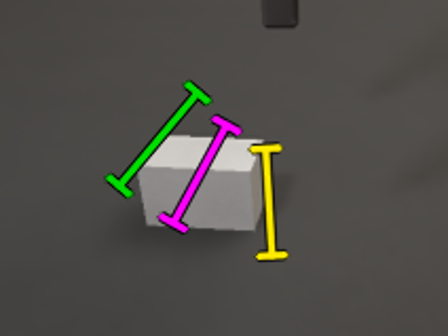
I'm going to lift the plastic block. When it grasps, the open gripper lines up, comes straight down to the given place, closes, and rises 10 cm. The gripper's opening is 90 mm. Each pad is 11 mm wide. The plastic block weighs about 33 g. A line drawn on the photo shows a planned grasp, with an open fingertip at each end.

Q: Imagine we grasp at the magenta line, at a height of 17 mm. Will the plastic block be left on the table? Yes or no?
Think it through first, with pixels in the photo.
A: Open fingertips: (173, 223) and (226, 125)
Way in: clear.
The fingers overlap it by 11 mm from their tips.
Width at the pads: 28 mm
Once gripped, the pads press on it head-on.
Weight: about 33 g
Center of mass: (205, 182), 3 mm horizontally from the middle of where it's gripped
The pads can hold that.
Answer: No
